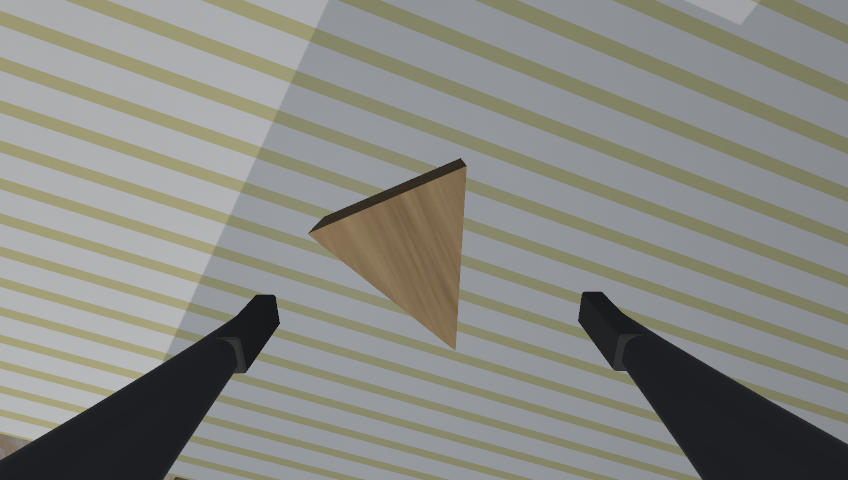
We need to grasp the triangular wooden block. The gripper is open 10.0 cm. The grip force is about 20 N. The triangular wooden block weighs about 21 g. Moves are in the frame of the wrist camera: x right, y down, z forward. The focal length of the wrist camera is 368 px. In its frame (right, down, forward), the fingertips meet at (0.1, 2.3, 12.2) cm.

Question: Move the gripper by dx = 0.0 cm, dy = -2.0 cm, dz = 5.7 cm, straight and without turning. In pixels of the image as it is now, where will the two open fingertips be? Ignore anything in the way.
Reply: (325, 246) and (530, 244)

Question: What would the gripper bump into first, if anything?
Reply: The table

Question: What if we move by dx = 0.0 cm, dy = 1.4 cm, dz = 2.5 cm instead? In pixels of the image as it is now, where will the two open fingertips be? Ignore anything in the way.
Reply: (303, 333) and (552, 331)

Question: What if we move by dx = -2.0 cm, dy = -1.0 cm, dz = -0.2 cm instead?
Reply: (216, 279) and (521, 276)
